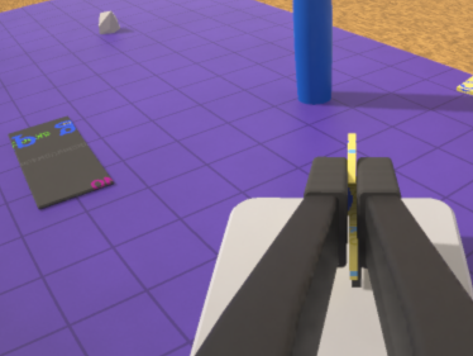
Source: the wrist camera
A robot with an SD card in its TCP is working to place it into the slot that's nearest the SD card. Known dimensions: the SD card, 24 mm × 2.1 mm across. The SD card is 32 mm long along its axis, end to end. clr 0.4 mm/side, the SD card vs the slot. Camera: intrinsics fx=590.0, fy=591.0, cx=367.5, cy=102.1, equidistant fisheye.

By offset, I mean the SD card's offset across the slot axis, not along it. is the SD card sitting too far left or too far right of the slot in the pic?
too far left

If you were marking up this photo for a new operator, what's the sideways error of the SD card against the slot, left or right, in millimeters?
Left, 0.9 mm

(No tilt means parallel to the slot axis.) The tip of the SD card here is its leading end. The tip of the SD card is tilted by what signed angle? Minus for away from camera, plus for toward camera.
-2°

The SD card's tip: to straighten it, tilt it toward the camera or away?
Toward, by 2°.

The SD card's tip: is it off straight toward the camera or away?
Away, by 2°.
